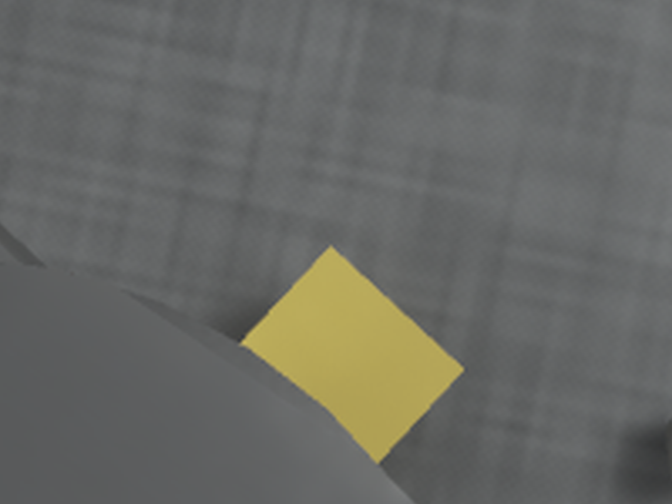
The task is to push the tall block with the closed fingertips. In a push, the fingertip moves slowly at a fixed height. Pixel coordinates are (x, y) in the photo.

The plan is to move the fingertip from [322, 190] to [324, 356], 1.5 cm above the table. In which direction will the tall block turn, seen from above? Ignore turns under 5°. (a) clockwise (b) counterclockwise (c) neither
c
